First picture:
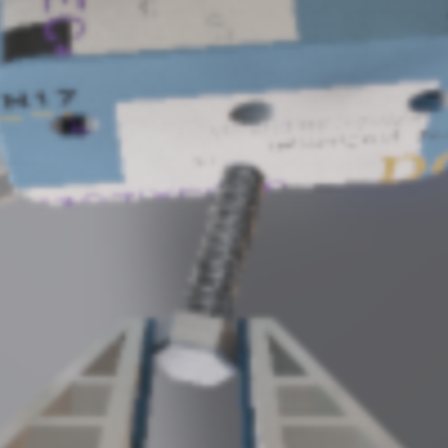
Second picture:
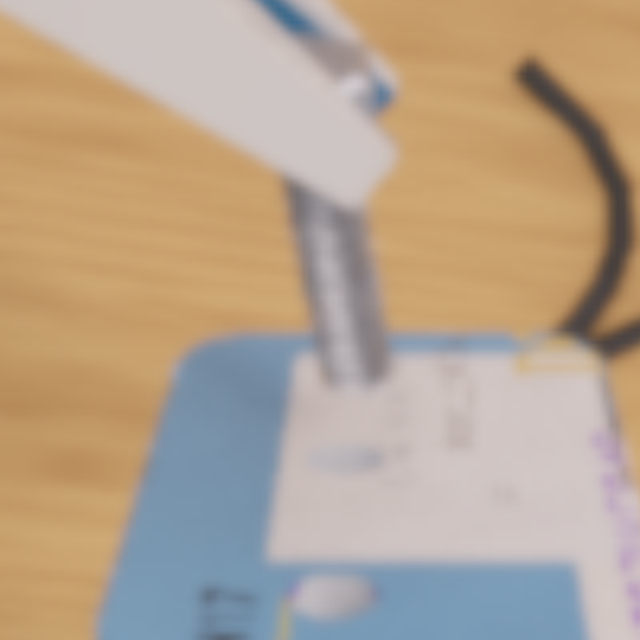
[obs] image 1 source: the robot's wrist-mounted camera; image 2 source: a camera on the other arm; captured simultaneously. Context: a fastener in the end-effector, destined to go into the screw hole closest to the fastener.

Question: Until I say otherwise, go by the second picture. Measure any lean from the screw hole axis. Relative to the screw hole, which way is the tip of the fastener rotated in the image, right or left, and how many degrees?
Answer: Right, 8.0 degrees

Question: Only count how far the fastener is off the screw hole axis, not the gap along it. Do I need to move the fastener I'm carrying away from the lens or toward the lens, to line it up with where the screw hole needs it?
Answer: I need to move it away from the lens.

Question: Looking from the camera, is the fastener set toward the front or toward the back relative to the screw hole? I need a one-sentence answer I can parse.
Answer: It is set toward the front.

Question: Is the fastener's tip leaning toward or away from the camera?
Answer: It's leaning away from the camera.

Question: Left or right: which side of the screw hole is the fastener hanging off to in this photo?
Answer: right

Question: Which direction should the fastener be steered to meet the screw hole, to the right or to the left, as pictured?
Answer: It should be steered to the left.
